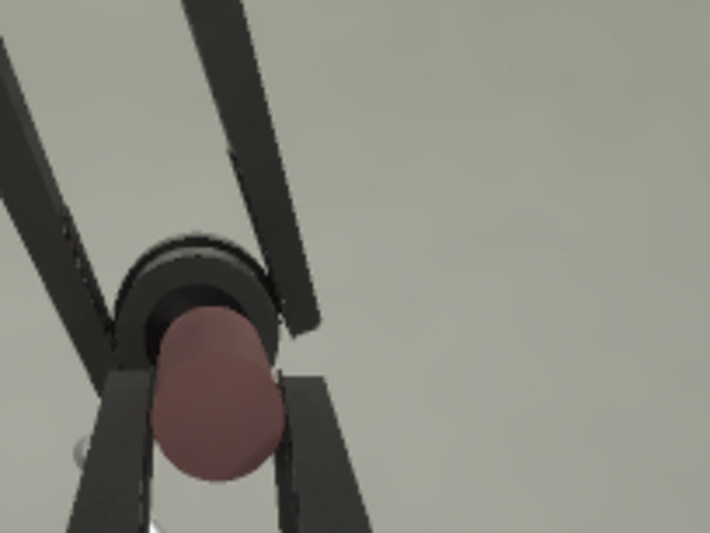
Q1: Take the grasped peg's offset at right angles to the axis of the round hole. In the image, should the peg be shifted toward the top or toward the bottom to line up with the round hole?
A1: Toward the top
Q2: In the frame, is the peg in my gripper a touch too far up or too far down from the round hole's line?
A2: down
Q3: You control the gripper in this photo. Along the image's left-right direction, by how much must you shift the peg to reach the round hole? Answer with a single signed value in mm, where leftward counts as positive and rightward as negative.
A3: +2 mm
